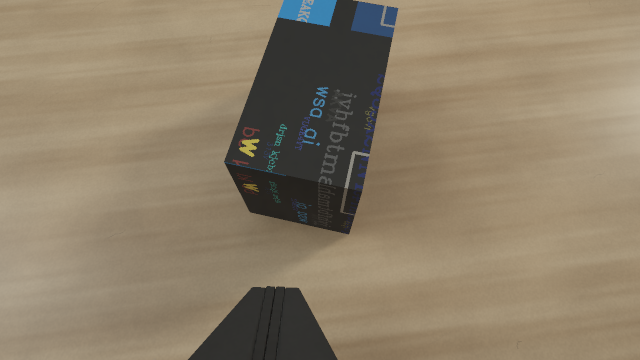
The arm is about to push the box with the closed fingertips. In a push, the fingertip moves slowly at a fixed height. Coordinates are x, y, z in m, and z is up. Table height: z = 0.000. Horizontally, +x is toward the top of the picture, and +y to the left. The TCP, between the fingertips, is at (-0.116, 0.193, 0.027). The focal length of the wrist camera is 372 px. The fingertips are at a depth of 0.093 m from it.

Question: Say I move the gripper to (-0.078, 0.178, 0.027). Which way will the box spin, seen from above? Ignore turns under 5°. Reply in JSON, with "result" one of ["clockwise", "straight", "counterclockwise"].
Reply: {"result": "counterclockwise"}

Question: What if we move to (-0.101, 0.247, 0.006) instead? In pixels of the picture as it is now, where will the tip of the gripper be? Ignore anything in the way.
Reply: (115, 261)
